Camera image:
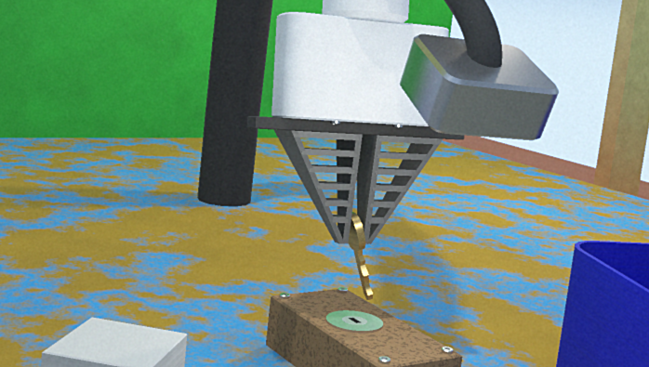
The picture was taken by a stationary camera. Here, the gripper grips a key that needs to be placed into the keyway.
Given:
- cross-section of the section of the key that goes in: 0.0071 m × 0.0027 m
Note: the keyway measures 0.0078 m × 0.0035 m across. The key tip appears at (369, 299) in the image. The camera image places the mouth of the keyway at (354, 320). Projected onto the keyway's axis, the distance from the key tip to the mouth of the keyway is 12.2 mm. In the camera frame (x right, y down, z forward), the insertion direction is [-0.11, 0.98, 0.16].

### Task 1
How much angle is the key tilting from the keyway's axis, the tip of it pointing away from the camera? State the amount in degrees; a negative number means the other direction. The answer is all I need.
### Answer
-2
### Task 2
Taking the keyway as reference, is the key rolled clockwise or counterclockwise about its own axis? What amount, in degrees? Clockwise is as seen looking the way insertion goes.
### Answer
Unclear from this view: probably between 31° clockwise and 4° counterclockwise. A closer look or another angle would help.
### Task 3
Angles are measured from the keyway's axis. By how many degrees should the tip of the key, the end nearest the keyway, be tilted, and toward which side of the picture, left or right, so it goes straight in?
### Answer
20° to the left
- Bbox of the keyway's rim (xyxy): [347, 317, 361, 323]
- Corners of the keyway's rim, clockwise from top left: (347, 318), (353, 317), (361, 322), (356, 323)
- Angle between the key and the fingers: 17°
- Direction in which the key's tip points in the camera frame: [0.22, 0.97, 0.10]
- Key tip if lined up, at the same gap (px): (357, 297)
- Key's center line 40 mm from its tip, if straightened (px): (378, 224)
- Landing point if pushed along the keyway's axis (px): (367, 321)
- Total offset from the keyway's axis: 6.4 mm
